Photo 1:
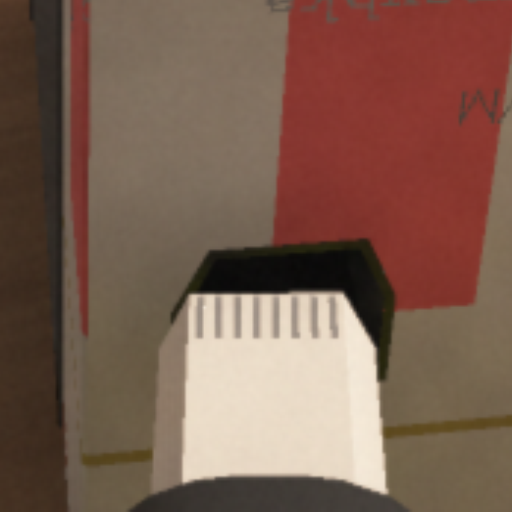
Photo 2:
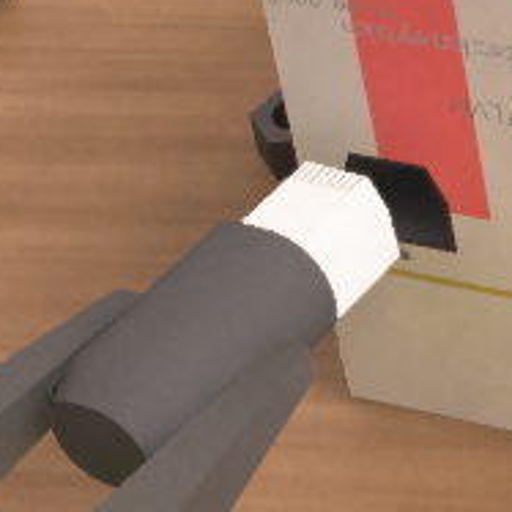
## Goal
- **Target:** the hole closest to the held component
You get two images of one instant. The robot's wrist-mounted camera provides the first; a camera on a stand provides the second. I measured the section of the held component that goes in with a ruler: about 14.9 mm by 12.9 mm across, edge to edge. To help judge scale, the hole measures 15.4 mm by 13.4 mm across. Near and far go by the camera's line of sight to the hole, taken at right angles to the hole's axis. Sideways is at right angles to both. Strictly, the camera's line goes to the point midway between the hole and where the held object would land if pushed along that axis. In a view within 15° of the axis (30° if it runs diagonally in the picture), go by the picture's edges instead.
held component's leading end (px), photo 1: [267, 358]
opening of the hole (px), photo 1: [283, 318]
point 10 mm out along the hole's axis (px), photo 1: [307, 433]
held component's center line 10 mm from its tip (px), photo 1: [268, 486]
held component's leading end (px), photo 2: [347, 205]
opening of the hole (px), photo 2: [395, 201]
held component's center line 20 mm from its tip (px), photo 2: [254, 297]
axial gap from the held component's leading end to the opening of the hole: 7.2 mm
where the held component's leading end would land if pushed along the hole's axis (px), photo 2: [373, 172]
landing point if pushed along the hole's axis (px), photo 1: [250, 277]

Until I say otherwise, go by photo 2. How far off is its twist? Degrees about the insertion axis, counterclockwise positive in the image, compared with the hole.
+4

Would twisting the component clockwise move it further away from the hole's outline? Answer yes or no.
No

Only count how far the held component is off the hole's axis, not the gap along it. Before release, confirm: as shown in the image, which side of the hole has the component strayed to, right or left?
Left

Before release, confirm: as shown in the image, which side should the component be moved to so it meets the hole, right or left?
Right

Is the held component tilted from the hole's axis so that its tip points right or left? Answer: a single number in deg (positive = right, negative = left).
7

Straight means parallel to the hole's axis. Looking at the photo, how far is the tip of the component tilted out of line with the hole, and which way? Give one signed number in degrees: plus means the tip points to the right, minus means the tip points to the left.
7°

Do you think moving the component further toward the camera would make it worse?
Yes

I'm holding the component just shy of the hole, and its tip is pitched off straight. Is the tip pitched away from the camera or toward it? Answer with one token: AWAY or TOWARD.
TOWARD
